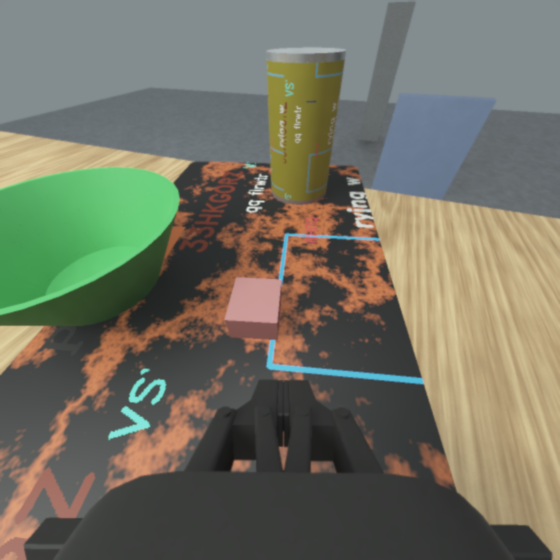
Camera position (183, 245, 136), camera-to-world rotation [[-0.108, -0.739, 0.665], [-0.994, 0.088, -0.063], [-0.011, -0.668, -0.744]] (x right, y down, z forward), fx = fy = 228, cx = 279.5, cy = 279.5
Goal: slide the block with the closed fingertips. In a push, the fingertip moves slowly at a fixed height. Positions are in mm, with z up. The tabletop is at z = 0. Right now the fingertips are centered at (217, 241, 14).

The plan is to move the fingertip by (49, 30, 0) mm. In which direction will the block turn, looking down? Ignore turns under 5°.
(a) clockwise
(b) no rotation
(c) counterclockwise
a

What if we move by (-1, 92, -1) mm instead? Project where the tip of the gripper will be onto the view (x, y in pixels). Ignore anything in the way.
(89, 419)
